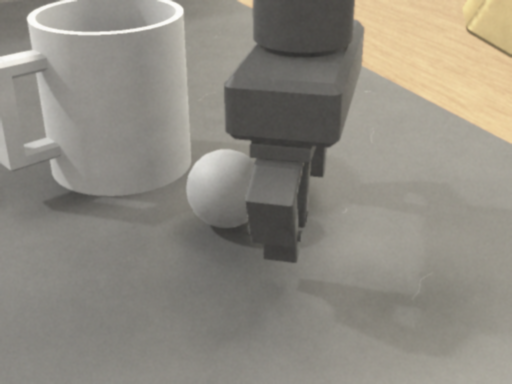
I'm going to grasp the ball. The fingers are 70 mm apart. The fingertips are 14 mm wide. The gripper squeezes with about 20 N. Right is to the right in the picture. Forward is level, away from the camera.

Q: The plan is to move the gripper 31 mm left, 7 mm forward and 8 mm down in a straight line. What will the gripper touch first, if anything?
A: Nothing
